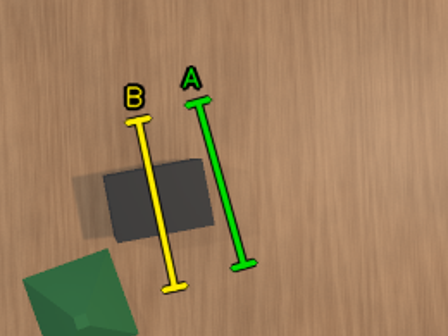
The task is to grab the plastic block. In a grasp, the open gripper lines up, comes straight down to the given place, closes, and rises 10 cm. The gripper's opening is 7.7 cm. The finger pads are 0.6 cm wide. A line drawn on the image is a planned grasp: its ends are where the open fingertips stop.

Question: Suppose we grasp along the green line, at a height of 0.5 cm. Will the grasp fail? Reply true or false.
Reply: true
